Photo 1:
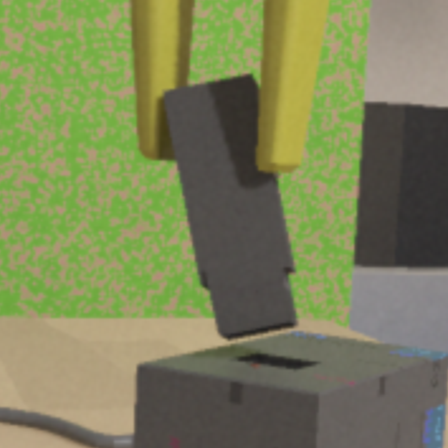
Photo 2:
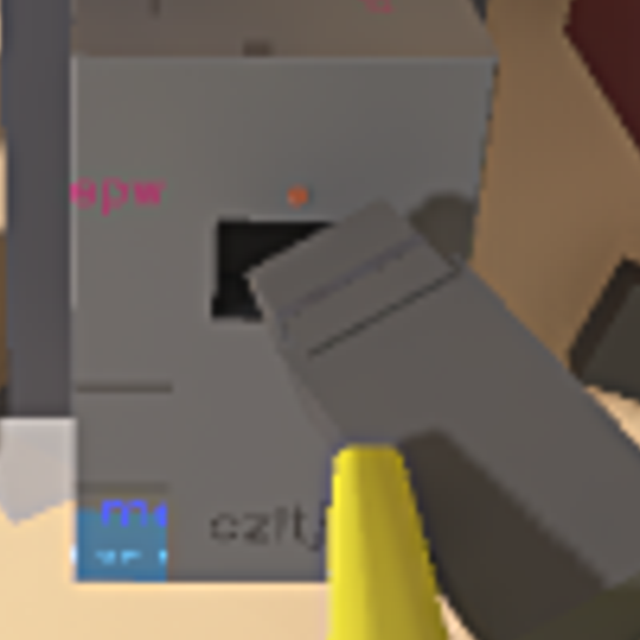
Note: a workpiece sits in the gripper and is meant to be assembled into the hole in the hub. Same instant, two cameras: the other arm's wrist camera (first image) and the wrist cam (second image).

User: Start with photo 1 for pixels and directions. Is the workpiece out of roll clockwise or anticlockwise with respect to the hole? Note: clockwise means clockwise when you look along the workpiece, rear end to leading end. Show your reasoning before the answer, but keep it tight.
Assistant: Across its leading end, its midline runs from (224, 338) to (293, 324)
Matched to the hole, that would run from (230, 339) to (289, 323)
So it's rolled about 23° anticlockwise
Final answer: Anticlockwise
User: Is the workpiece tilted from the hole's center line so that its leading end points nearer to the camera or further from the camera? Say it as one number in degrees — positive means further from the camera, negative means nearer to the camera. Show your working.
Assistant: If it were straight, the workpiece would be seen about 81° from end-on
It's seen about 97° from end-on
Its rear end leans 97 - 81 = 16° further from the camera, so its leading end points nearer to the camera
Final answer: -16
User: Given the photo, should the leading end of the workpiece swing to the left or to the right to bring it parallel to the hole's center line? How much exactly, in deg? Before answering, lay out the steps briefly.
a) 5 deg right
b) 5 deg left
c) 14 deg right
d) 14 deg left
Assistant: Leading end at (259, 331)
50 mm back along its center line: (213, 98)
If it were straight, that would be at (273, 84)
The difference has a component of 60.9 px to the left
At about 4.96 px/mm, that's 60.9 / 4.96 = 12.3 mm
Its rear end leans asin(12.3 / 50) = 14° that way, so its leading end points to the right
Final answer: d
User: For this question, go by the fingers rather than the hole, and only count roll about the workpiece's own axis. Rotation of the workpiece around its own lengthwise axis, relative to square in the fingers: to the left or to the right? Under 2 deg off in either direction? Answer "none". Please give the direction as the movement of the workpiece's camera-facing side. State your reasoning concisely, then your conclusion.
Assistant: Across its leading end, its midline runs from (224, 338) to (293, 324)
Square in the fingers, that would run from (229, 339) to (289, 323)
So it's rolled about 22° to the right
Final answer: Right
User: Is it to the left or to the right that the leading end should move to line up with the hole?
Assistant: Right
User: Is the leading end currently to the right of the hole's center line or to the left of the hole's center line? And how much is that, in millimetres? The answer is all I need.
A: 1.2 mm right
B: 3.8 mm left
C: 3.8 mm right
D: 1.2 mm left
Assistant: B
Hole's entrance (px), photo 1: (276, 361)
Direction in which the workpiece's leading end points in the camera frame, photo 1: [0.21, 0.98, -0.08]
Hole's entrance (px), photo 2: (291, 271)
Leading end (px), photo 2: (326, 273)
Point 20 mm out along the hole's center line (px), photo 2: (310, 367)
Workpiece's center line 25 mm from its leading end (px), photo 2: (449, 419)
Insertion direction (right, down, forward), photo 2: [0.01, -0.57, 0.82]
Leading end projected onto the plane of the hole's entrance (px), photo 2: (320, 245)
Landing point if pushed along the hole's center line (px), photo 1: (257, 361)
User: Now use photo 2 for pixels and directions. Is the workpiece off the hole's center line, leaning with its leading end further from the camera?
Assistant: No
